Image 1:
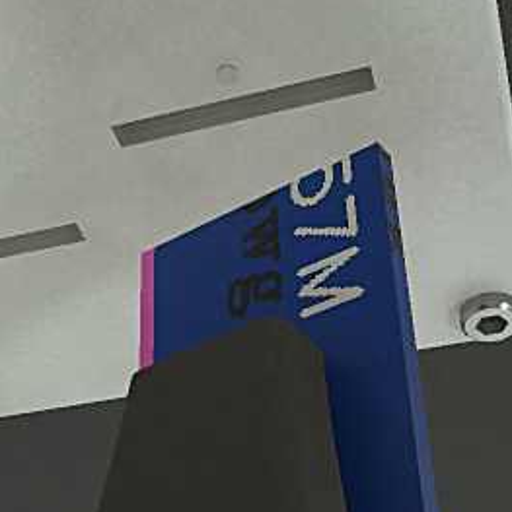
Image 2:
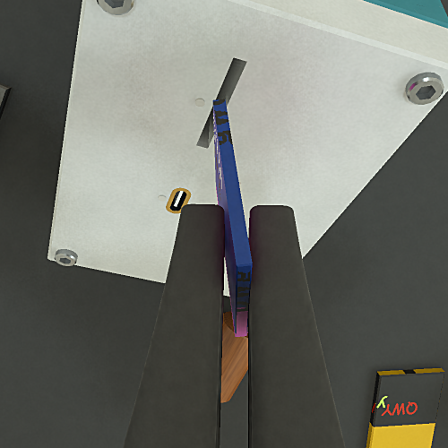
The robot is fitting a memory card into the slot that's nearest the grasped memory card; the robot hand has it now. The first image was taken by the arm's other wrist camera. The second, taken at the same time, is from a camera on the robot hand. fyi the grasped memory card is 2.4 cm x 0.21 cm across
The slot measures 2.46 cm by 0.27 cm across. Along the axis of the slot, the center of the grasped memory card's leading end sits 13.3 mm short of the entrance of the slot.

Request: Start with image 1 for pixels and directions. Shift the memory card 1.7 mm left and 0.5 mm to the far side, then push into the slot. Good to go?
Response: No. Tilt the memory card's rear end 3 degrees left and 8 degrees to the near side, pivoting on its leading end. Turn it 19 degrees clockwise, as seen from its rear end. Then make that move, and push it straight in.

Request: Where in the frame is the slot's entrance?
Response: [240, 108]

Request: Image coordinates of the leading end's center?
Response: [258, 205]

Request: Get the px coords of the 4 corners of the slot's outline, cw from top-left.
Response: [110, 126], [370, 65], [376, 89], [121, 147]

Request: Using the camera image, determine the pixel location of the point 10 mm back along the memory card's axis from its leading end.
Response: [263, 305]

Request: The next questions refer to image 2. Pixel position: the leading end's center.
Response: [220, 147]

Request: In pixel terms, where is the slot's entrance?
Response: [219, 107]

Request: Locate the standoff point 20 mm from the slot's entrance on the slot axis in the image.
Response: [215, 180]

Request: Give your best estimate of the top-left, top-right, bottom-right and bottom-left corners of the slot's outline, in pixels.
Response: [233, 57], [247, 61], [207, 148], [196, 145]

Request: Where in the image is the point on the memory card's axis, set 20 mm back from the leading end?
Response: [232, 237]

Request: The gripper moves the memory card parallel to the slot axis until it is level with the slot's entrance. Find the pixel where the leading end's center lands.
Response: [222, 100]

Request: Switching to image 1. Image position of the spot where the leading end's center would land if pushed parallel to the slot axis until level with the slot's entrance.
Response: [259, 104]

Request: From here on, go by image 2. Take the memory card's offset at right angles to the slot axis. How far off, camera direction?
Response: 1.7 mm too close to the camera.

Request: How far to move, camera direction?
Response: 1.7 mm away from the camera.
